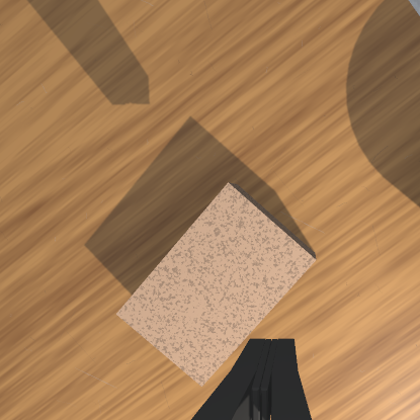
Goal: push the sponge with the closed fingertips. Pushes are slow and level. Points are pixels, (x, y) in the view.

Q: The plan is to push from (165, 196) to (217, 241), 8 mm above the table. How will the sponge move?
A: It slides, and turns clockwise by about 20° (seen from above).
